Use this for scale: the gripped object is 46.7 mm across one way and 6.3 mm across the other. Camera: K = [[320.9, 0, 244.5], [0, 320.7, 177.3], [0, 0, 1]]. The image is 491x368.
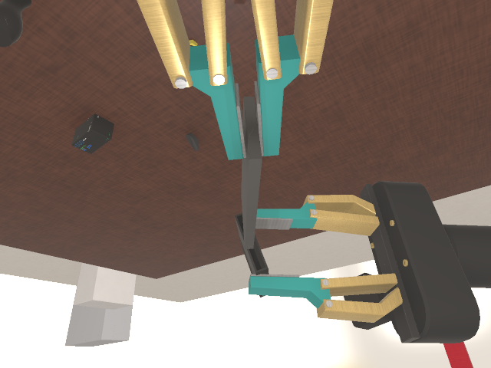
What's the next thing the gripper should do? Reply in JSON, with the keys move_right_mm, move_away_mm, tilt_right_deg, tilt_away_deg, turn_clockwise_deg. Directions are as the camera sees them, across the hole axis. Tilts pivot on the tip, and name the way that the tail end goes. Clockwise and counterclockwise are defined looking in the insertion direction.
{"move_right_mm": 0.2, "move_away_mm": -12.1, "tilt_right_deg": -6, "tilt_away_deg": -1, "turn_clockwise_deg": -15}

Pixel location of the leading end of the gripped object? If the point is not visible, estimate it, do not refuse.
(246, 220)

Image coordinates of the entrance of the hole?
(250, 240)

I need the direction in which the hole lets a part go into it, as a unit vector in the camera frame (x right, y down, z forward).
[0.08, 0.57, 0.82]

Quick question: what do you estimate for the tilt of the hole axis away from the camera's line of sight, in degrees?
24

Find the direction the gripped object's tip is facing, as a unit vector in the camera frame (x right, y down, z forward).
[-0.02, 0.61, 0.80]

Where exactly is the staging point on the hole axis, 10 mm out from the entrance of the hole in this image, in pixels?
(249, 235)

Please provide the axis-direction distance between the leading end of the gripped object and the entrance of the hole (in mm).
10

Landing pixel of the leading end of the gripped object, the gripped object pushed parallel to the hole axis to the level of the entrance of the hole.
(247, 226)

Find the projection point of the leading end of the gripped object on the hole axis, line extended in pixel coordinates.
(249, 235)
